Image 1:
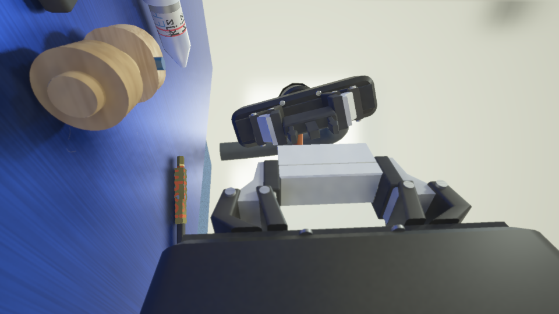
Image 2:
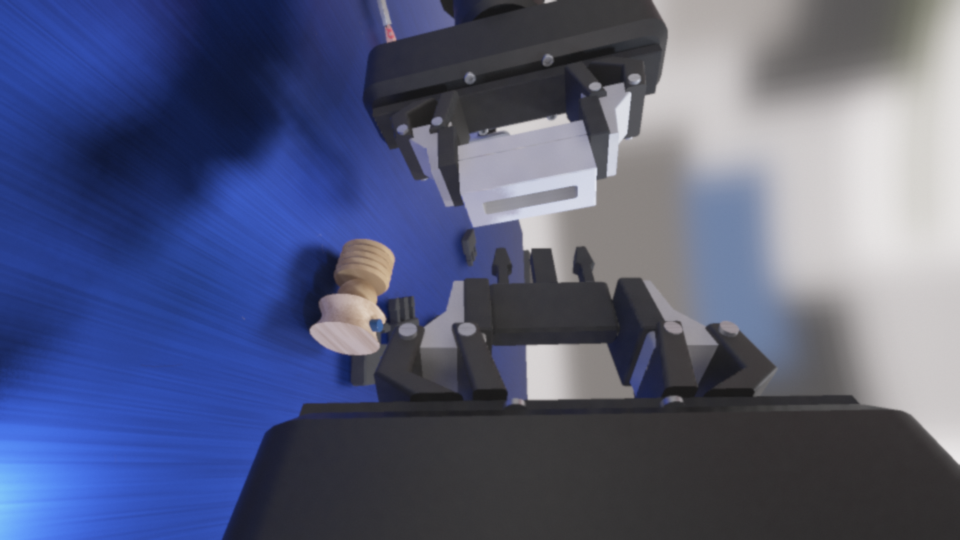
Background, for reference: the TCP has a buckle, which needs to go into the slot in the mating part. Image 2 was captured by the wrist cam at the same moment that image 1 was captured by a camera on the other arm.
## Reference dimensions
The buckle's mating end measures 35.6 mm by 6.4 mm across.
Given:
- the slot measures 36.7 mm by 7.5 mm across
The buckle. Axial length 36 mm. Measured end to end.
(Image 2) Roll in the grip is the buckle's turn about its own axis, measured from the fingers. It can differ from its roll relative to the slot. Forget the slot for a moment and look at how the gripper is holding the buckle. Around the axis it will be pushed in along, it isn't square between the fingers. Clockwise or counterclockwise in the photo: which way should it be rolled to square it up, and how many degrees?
clockwise, 2 degrees

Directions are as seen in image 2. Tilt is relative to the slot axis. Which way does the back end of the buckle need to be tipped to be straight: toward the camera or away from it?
The back end needs to be tipped away from the camera.

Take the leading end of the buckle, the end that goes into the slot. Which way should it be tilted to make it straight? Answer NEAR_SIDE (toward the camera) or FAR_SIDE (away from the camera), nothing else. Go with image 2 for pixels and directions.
NEAR_SIDE

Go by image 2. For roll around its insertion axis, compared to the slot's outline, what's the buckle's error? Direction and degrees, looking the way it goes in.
Clockwise 12°

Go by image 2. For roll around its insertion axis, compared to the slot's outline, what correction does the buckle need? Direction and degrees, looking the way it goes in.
Counterclockwise 12°

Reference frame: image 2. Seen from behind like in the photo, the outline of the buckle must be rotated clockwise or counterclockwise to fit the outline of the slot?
counterclockwise

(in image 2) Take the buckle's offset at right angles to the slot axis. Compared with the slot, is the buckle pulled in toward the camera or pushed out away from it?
Pushed out

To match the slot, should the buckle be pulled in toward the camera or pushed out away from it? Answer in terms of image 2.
Pulled in

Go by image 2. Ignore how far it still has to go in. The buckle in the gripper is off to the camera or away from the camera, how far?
Away from the camera, 1.5 mm.
